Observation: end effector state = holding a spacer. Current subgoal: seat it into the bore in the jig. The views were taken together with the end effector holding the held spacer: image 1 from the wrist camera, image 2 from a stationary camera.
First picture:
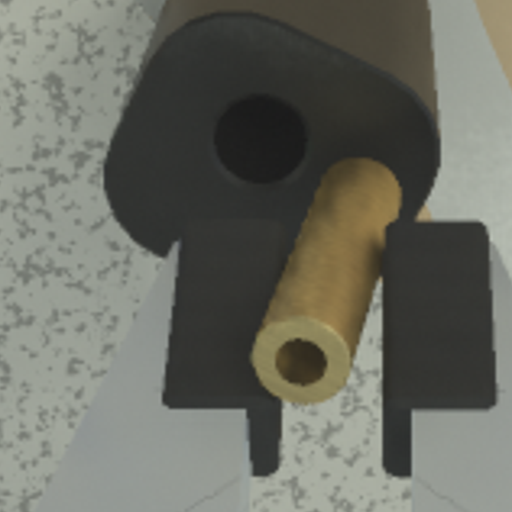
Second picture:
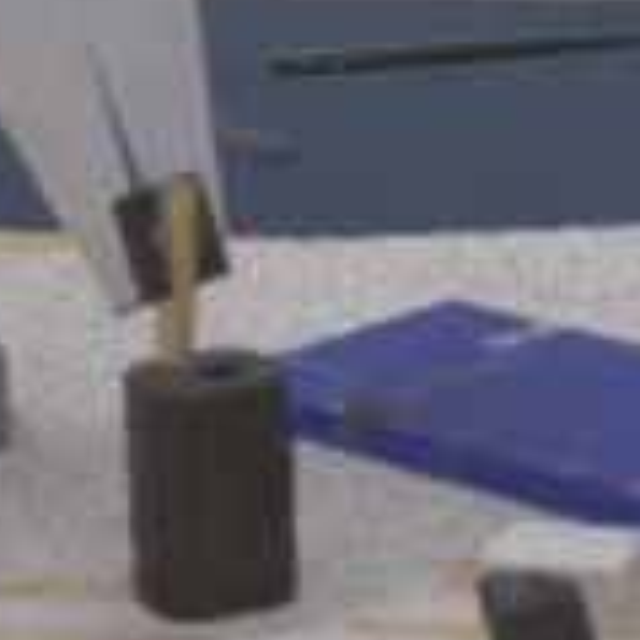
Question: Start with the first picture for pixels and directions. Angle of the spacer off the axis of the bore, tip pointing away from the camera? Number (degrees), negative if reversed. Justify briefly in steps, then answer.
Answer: Tip at (359, 195)
20 mm back along its center line: (319, 309)
If it were straight, that would be at (356, 309)
The difference has a component of 4.3 px further from the camera
At about 13.43 px/mm, that's 4.3 / 13.43 = 0.3 mm
Its tail end leans asin(0.3 / 20) = 1° that way, so its tip points nearer to the camera
Final answer: -1
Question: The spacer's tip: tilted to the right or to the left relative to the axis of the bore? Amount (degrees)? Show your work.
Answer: Tip at (359, 195)
20 mm back along its center line: (319, 309)
If it were straight, that would be at (356, 309)
The difference has a component of 36.5 px to the left
At about 15.02 px/mm, that's 36.5 / 15.02 = 2.4 mm
Its tail end leans asin(2.4 / 20) = 7° that way, so its tip points to the right
Final answer: 7° right
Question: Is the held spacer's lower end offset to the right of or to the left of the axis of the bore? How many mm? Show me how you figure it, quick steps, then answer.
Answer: Tip at (359, 195), bore at (260, 142)
Gap along the axis ≈ 3.9 mm
Pushed straight in, it lands at (360, 177)
Its miss has a component of 103.0 px to the right
Scale that way ≈ 12.81 px/mm
Offset = 103.0 / 12.81 = 8.0 mm
Final answer: 8.0 mm right
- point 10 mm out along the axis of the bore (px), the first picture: (251, 191)
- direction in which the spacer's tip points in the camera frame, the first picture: [0.12, -0.39, 0.91]
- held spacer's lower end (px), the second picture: (173, 358)
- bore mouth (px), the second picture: (220, 371)
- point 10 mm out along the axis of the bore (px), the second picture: (217, 310)
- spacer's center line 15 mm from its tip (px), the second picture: (176, 263)
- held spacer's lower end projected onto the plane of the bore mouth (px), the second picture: (175, 381)
